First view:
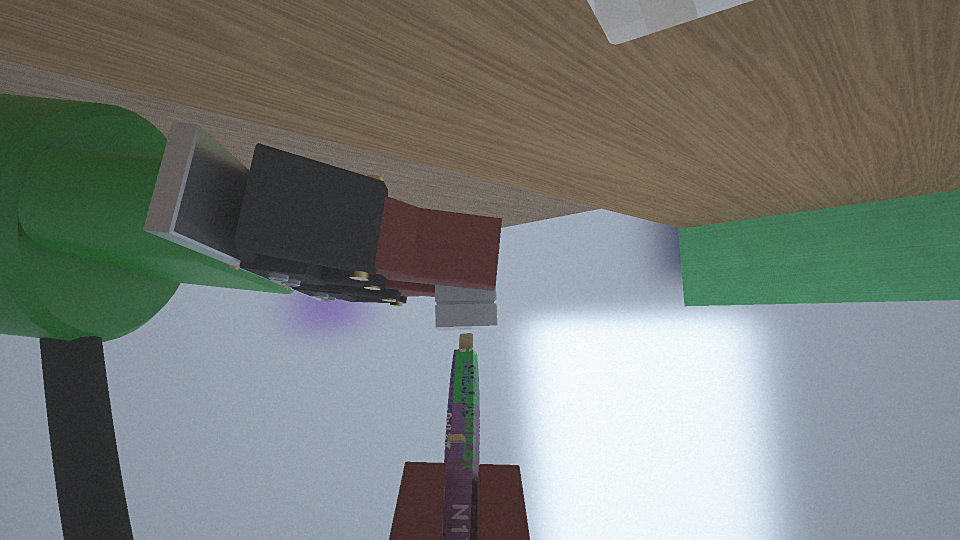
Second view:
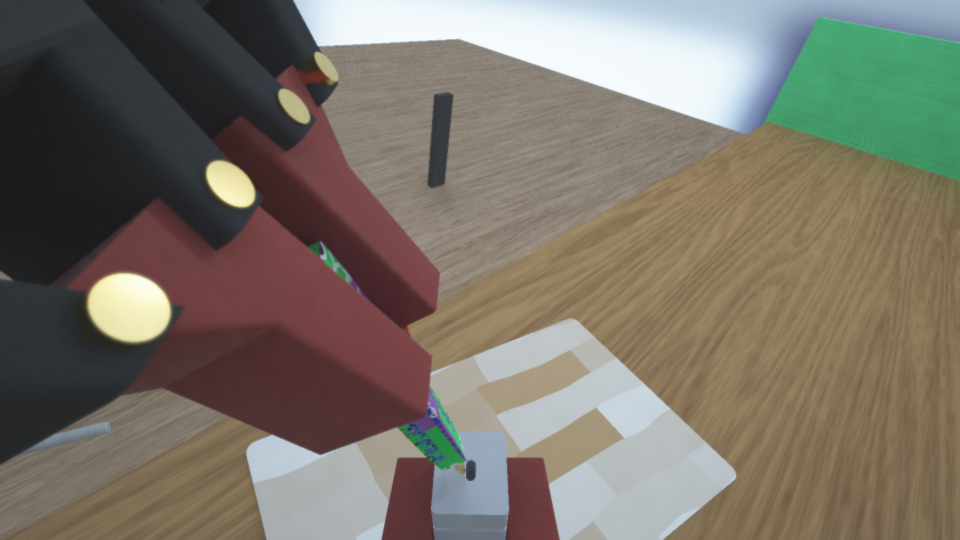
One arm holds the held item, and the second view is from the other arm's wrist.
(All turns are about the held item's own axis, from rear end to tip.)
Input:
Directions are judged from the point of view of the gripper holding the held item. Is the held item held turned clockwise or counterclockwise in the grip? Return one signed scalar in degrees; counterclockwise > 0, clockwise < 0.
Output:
17
